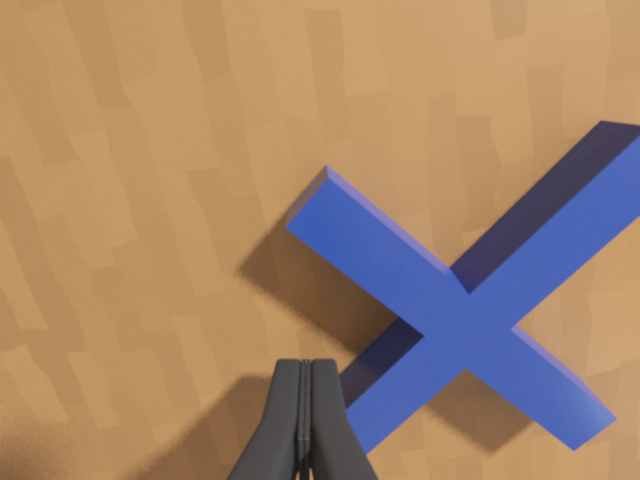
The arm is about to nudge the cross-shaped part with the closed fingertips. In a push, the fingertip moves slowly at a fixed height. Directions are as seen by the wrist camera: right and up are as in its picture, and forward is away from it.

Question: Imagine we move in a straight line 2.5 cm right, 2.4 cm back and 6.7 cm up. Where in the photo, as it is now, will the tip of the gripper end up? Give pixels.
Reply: (393, 171)

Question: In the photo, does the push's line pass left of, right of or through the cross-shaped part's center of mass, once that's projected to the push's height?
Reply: Left of it

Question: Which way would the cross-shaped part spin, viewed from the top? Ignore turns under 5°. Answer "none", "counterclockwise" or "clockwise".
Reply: clockwise

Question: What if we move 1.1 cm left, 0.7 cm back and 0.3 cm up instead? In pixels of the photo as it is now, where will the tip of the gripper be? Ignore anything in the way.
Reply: (269, 381)

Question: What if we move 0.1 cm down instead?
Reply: (306, 385)
